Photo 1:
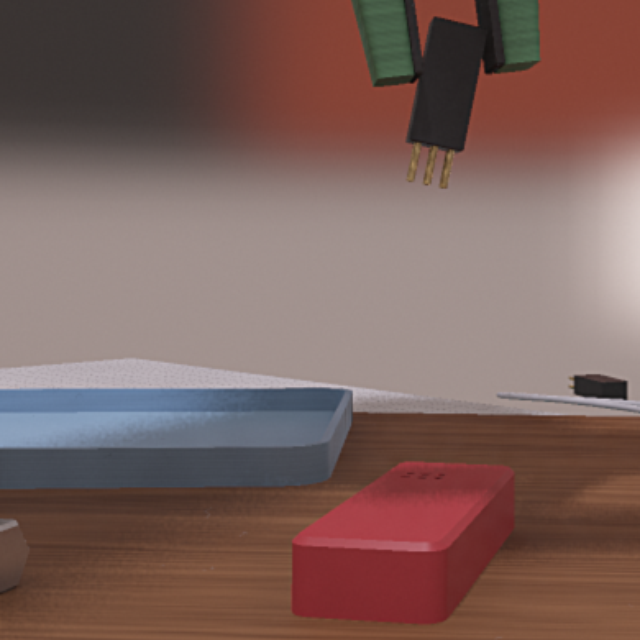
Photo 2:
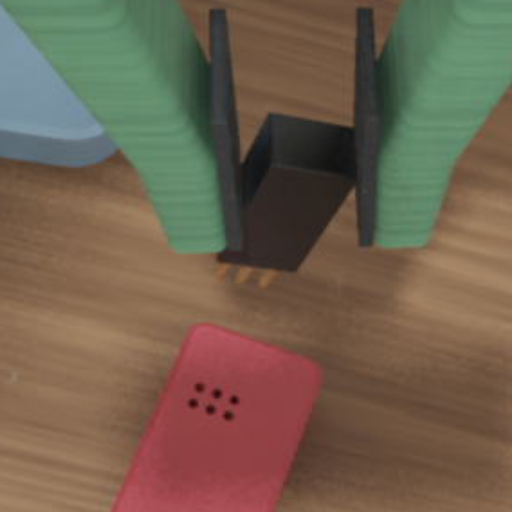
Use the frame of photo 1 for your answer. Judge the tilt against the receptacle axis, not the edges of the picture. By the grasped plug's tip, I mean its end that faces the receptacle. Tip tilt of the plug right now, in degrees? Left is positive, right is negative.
+11°

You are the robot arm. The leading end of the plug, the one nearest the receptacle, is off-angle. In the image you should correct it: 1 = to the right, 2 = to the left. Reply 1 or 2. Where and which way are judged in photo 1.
1

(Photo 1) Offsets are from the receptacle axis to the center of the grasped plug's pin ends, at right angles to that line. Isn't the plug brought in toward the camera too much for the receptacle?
Yes
